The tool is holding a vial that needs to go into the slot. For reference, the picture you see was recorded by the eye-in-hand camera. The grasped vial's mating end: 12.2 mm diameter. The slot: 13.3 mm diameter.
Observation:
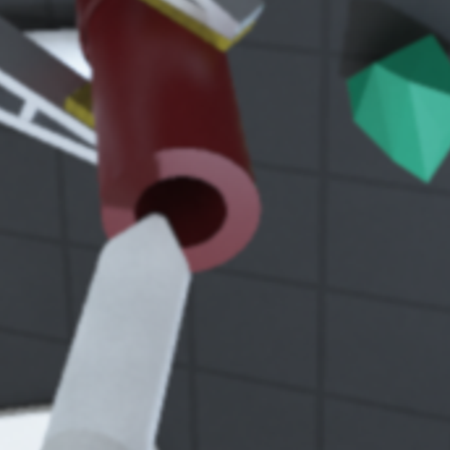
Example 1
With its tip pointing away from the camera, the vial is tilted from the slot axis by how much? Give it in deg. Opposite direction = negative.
7
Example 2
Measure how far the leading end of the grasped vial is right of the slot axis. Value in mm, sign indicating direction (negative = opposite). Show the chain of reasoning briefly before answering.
Tip at (156, 224), slot at (180, 212)
Gap along the axis ≈ 2.8 mm
Pushed straight in, it lands at (154, 211)
Its miss has a component of 25.4 px left
Scale that way ≈ 7.03 px/mm
Offset = 25.4 / 7.03 = 3.6 mm
So: -3.6
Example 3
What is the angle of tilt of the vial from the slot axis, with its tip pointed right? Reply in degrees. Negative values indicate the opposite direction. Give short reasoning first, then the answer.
Tip at (156, 224)
30 mm back along its center line: (120, 359)
If it were straight, that would be at (176, 381)
The difference has a component of 52.7 px left
At about 8.08 px/mm, that's 52.7 / 8.08 = 6.5 mm
Its back end leans asin(6.5 / 30) = 13° that way, so its tip points right
So: 13
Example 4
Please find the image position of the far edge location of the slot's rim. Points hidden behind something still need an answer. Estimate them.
(185, 248)
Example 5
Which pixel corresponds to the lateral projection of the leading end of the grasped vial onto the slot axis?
(182, 225)
